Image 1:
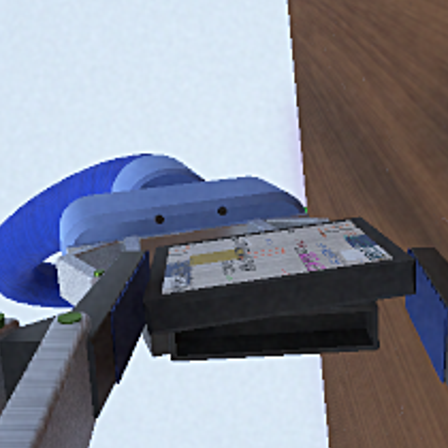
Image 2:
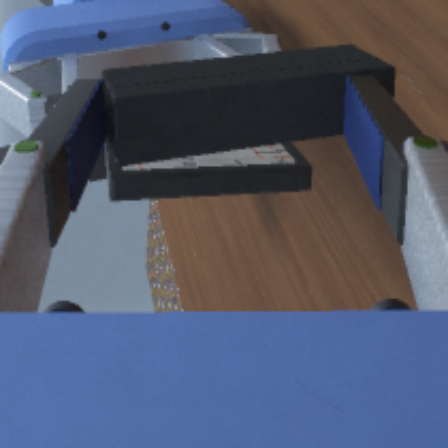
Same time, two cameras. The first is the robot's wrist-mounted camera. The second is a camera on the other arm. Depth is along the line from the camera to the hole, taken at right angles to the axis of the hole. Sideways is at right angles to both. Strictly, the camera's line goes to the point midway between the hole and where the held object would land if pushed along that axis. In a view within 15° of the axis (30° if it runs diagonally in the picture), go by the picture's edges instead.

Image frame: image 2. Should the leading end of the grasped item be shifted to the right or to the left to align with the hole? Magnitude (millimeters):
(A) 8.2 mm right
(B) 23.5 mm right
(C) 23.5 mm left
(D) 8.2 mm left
B
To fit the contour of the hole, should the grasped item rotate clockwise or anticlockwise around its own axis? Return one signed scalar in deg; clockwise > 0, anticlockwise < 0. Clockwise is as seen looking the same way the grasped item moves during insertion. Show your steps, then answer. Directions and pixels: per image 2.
Across its leading end, its midline runs from [114, 190] to [309, 180]
Matched to the hole, that would run from [114, 196] to [309, 174]
So it's rolled about 4° anticlockwise
Final answer: +4
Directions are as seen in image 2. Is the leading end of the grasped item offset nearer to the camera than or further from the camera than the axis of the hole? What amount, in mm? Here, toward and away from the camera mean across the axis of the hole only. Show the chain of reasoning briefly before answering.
Image 2: leading end at [214, 185], hole at [234, 85]
Image 1: leading end at [260, 243], hole at [273, 333]
Let g be the gap along the axis, d the offset away from image 2's camera, and s the offset to the right in image 2
s ≈ -23.5 mm
In image 2 it looks -18.0 mm out along the axis: 0.44 g - 0.89 d - 0.12 s = -18.0
In image 1 it looks -2.3 mm across the axis (right is positive): 0.57 d + 0.82 s = -2.3
Solving: g = 12.9 mm, d = 29.8 mm
Final answer: Further, 29.8 mm
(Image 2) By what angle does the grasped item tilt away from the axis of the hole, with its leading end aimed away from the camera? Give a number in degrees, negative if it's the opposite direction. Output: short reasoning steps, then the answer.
Leading end at [214, 185]
20 mm back along its center line: [203, 161]
If it were straight, that would be at [198, 159]
The difference has a component of 4.7 px further from the camera
At about 2.49 px/mm, that's 4.7 / 2.49 = 1.9 mm
Its rear end leans asin(1.9 / 20) = 5° that way, so its leading end points nearer to the camera
Final answer: -5
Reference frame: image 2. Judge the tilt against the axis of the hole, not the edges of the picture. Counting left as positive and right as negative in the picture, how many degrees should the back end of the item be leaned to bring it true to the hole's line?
3°
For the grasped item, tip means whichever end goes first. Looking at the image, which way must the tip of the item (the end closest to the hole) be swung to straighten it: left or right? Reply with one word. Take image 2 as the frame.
right
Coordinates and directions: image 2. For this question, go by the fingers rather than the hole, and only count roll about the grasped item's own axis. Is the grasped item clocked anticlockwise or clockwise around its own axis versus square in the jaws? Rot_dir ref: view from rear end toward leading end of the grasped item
Anticlockwise
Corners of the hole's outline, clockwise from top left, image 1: [173, 322], [372, 310], [372, 345], [176, 356]
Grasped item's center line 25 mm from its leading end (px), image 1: [269, 263]
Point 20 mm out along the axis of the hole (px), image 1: [275, 359]
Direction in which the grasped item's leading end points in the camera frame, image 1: [-0.09, -0.19, 0.98]
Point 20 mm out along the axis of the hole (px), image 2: [214, 65]
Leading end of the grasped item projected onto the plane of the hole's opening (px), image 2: [227, 204]
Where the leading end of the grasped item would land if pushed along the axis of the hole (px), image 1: [260, 232]
